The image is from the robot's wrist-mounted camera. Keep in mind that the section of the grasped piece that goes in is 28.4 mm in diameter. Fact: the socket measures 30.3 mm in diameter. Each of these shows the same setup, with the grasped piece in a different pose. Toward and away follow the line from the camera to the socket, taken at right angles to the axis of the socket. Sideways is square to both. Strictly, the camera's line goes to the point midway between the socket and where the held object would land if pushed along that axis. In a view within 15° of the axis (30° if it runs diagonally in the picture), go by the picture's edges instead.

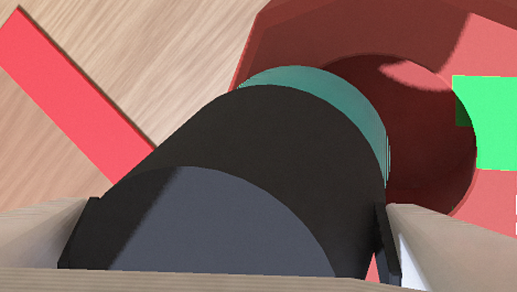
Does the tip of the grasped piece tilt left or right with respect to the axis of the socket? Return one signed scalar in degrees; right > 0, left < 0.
+2
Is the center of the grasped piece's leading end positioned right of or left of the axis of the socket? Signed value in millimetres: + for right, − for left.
-11
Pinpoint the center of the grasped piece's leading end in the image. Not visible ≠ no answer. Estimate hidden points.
[300, 149]
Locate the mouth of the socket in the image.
[375, 148]
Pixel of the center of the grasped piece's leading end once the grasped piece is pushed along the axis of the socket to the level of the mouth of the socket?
[302, 147]

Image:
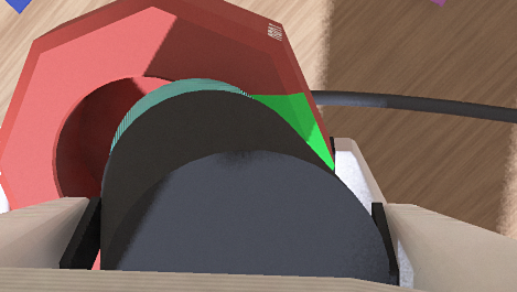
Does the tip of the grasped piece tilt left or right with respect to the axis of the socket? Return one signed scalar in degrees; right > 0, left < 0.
-9
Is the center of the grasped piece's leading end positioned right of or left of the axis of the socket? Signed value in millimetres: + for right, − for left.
+8
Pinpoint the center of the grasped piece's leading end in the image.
[195, 162]
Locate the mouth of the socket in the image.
[143, 165]
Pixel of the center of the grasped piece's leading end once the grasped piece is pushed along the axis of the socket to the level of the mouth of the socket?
[197, 157]

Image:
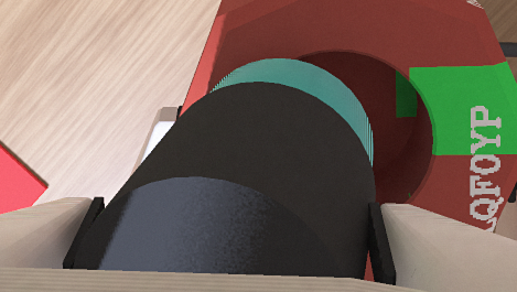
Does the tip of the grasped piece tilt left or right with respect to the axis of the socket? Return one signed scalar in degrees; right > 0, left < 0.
+8
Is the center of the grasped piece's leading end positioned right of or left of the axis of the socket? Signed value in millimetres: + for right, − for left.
-8
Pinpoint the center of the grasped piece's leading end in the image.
[284, 141]
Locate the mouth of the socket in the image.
[337, 142]
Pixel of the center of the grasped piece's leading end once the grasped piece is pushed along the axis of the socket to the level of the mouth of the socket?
[284, 136]

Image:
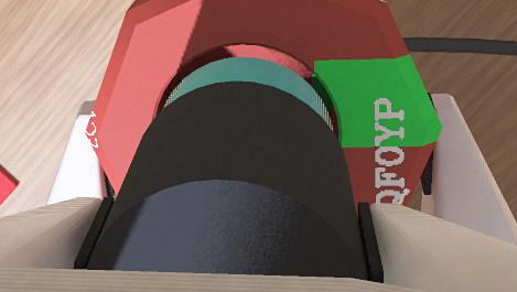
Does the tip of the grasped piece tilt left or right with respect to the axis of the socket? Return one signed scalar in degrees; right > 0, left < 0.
0
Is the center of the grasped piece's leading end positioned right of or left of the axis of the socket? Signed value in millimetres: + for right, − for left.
0
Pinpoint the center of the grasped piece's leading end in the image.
[244, 138]
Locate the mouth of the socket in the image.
[245, 134]
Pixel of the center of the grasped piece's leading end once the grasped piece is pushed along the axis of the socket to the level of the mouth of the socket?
[245, 134]

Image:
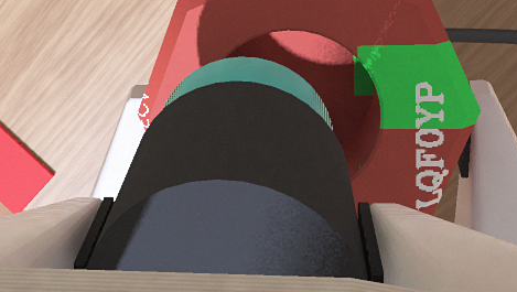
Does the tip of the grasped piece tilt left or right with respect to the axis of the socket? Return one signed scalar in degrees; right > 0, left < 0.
-2
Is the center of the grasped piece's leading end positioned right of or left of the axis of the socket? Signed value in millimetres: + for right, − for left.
-7
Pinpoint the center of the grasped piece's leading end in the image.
[244, 138]
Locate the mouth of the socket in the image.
[291, 116]
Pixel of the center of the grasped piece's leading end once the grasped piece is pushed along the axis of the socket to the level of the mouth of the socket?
[249, 116]

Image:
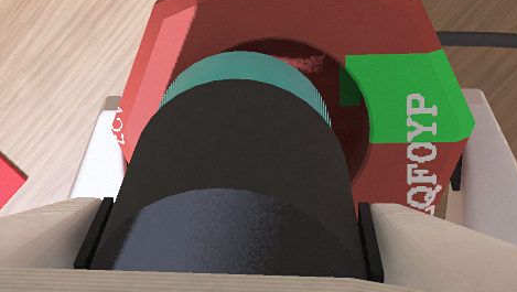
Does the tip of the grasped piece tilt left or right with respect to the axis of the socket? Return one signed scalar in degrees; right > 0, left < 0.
-1
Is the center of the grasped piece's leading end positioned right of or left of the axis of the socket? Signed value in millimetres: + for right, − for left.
-5
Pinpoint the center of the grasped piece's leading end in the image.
[242, 132]
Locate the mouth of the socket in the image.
[274, 130]
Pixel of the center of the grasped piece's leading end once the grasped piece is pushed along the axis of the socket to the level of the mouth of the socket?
[242, 131]

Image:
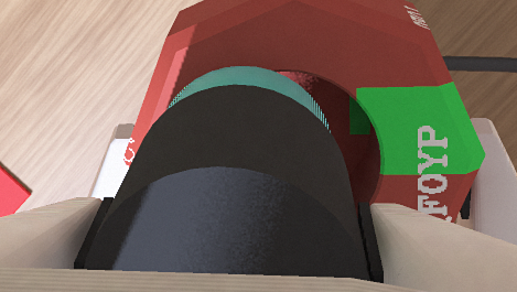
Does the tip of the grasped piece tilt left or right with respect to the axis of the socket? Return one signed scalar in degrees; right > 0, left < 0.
0
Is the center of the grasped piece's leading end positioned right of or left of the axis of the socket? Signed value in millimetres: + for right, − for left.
-7
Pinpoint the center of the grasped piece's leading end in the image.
[244, 149]
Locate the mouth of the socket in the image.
[286, 161]
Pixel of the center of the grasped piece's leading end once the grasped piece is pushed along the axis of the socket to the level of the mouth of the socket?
[244, 147]

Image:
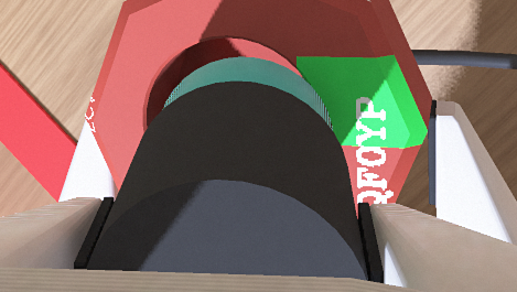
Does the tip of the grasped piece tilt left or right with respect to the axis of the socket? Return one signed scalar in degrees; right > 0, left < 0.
-10
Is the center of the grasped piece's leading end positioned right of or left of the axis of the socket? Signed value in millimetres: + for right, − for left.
+4
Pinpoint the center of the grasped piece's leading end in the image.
[244, 138]
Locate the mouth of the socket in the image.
[230, 126]
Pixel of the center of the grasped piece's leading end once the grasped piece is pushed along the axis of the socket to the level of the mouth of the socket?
[251, 130]
